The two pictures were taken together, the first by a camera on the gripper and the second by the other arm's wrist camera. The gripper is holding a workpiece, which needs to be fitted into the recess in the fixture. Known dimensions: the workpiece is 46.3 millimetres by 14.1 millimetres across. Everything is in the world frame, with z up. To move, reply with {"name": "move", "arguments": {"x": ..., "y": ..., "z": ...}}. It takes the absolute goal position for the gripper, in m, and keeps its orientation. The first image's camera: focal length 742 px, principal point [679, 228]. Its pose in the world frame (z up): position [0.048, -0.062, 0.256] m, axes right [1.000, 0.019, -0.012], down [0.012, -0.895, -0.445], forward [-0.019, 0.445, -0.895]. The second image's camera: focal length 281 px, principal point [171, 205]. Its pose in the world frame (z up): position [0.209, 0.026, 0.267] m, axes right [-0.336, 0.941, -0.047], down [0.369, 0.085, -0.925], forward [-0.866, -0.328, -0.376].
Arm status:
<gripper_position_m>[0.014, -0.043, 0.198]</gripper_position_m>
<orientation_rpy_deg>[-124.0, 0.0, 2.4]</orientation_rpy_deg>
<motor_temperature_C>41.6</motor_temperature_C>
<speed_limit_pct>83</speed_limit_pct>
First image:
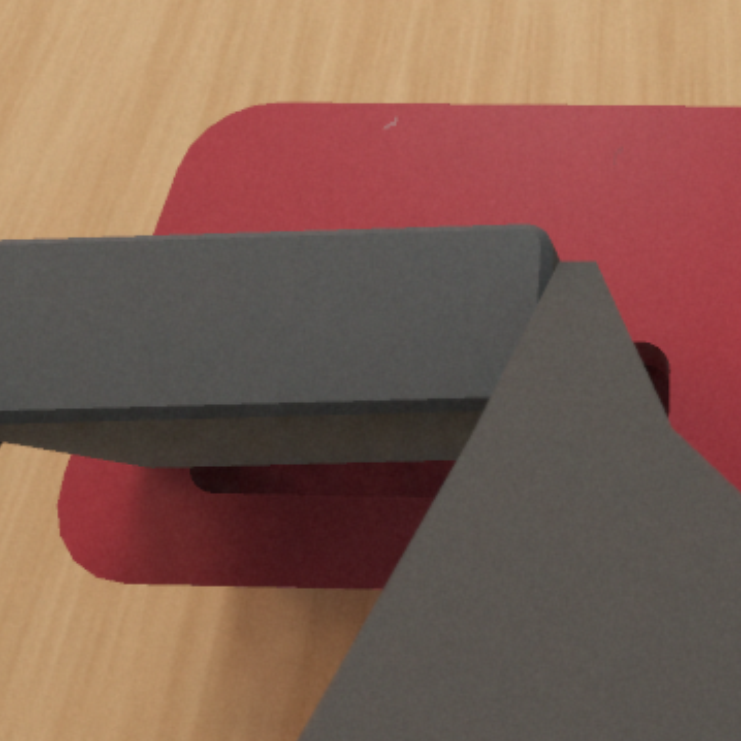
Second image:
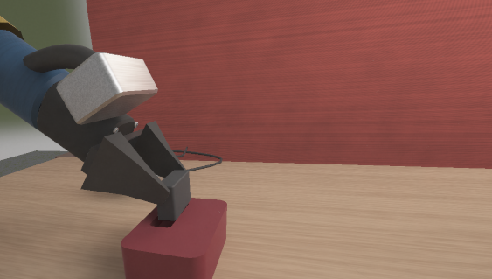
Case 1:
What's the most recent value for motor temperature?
41.6 C
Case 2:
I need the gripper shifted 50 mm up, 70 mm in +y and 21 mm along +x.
{"name": "move", "arguments": {"x": 0.035, "y": 0.027, "z": 0.248}}
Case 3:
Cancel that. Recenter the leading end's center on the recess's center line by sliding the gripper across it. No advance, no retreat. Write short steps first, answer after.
Now at [0.014, -0.043, 0.198]
Move by [0.007, -0.002, 0.000]
x: 0.014 + 0.007 = 0.021
y: -0.043 - 0.002 = -0.045
z: 0.198 + 0.000 = 0.198
So: {"name": "move", "arguments": {"x": 0.021, "y": -0.045, "z": 0.198}}
